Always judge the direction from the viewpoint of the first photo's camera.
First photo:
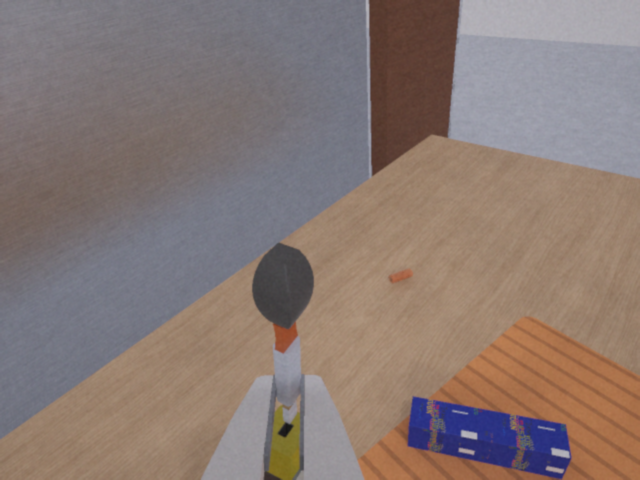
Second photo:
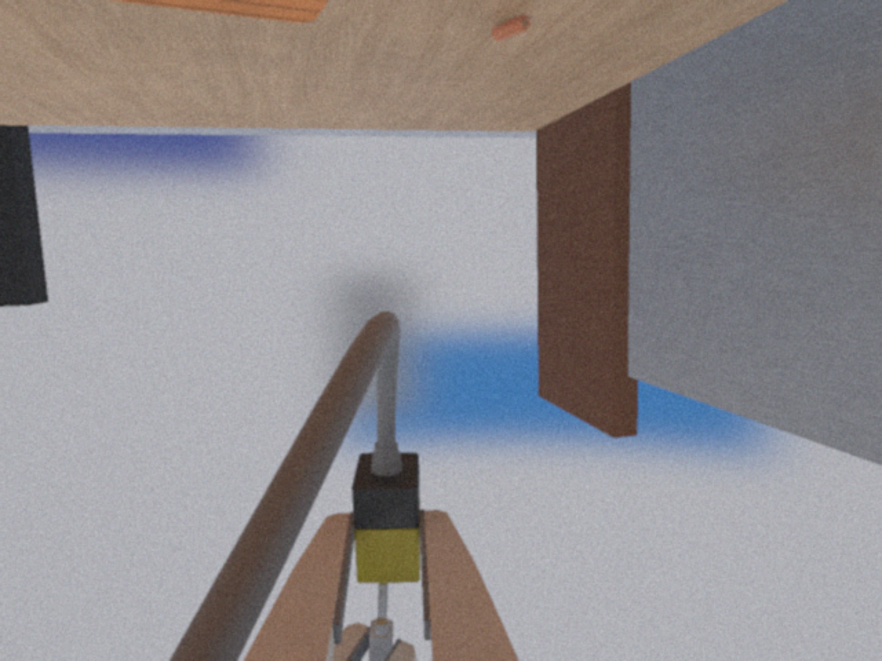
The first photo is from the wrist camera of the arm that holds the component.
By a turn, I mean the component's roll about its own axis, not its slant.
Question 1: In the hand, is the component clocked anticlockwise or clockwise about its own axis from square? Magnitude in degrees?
clockwise, 31.2°
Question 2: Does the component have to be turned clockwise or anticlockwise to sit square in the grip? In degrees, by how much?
anticlockwise, 31.2°
